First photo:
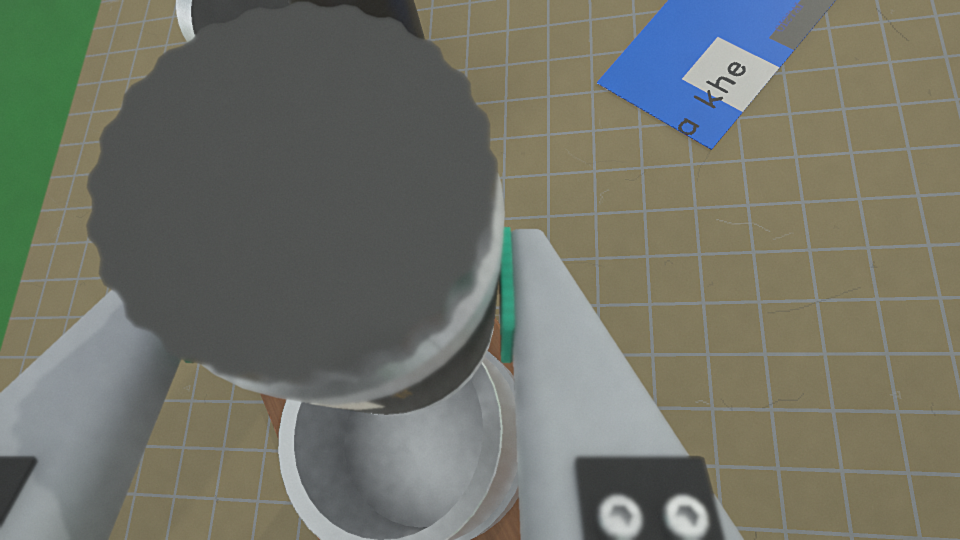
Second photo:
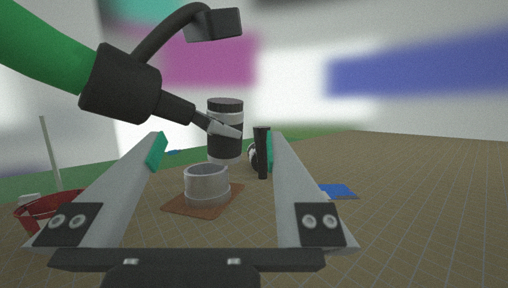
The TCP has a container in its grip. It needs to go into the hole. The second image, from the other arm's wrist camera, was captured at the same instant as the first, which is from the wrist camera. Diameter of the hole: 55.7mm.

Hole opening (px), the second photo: [206, 168]
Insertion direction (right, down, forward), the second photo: [0.03, 0.98, 0.20]
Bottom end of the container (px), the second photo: [224, 158]
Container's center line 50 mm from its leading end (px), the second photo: [225, 128]
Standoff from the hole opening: 11.2 mm
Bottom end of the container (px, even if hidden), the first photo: [396, 315]
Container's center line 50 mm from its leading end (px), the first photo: [360, 265]
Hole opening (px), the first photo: [385, 430]
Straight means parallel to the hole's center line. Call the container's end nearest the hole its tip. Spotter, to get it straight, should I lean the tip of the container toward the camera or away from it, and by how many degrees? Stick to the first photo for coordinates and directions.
Toward the camera, 12.8°
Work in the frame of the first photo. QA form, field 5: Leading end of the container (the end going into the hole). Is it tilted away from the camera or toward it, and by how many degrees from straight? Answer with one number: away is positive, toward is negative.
12.8°
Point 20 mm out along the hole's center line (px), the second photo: [205, 155]
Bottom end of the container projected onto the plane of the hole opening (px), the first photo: [410, 324]
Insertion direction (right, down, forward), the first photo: [0.22, 0.31, 0.93]
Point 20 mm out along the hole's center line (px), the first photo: [355, 426]
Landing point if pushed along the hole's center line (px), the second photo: [225, 164]
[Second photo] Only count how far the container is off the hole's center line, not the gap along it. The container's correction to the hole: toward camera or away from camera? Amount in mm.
Toward camera, 8.4 mm.
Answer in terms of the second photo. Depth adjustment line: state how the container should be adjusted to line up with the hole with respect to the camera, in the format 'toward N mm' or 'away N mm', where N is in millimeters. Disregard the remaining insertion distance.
toward 8.4 mm
